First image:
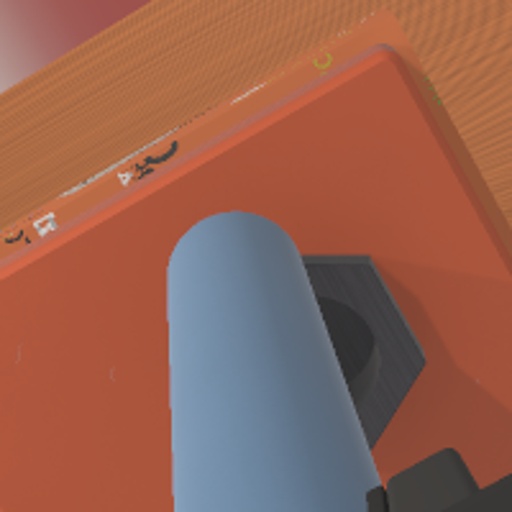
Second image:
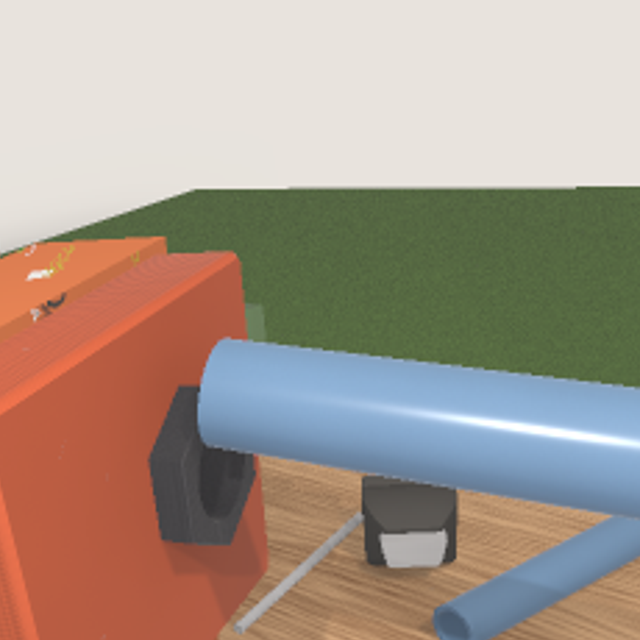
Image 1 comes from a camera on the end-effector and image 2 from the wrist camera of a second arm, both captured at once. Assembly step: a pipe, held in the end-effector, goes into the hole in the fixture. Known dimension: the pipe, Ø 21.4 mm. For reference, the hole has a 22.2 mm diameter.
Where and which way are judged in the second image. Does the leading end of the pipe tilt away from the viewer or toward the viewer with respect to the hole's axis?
toward

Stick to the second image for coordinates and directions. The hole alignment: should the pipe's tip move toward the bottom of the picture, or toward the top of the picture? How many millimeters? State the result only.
15.5 mm down

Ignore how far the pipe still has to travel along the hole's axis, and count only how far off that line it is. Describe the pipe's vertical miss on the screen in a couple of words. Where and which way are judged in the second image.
Too far up

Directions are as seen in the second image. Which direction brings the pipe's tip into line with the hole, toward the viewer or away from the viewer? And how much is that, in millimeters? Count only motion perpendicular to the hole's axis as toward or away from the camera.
10.6 mm away

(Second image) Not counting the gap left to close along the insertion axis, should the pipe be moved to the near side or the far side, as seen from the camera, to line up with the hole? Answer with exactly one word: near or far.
far

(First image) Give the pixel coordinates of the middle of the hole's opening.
(310, 362)

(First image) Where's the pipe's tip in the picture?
(235, 277)

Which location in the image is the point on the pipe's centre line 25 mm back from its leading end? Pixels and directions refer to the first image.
(245, 330)

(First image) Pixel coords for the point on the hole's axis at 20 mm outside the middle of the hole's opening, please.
(309, 401)

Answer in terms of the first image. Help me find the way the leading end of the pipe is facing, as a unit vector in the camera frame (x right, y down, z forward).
[-0.11, -0.31, 0.94]

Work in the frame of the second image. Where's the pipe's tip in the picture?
(218, 393)

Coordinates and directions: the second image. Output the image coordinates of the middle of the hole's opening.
(222, 469)

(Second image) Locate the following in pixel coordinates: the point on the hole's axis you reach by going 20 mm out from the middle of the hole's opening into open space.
(312, 477)

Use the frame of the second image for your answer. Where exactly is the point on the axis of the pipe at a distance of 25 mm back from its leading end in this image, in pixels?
(343, 411)

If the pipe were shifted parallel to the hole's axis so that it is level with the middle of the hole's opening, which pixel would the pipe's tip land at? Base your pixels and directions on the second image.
(206, 392)

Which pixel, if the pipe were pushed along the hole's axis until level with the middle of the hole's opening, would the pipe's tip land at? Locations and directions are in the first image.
(236, 273)
